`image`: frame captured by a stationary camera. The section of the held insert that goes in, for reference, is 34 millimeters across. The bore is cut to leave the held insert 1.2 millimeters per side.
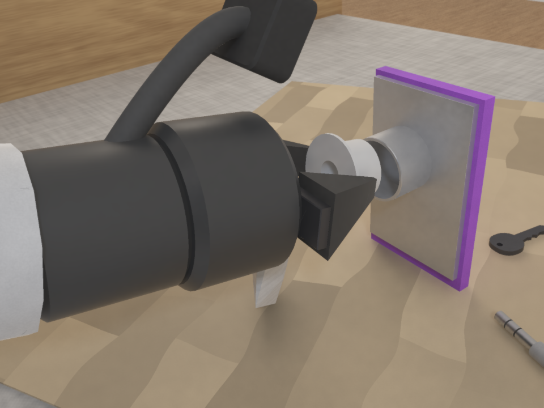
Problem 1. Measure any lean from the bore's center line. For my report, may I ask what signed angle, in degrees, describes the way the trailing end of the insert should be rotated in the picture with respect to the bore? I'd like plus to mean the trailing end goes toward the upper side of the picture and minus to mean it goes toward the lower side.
-9°
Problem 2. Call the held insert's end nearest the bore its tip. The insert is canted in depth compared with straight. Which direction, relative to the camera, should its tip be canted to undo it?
Toward the camera
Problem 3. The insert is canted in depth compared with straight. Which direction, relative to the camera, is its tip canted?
Away from the camera
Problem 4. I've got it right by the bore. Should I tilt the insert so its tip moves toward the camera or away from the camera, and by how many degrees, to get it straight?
Tip toward the camera, 3°
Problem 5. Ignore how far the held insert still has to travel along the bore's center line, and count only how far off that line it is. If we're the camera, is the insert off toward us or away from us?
toward us
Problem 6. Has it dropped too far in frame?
No
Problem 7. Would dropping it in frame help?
Yes
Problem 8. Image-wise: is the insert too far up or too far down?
Too far up
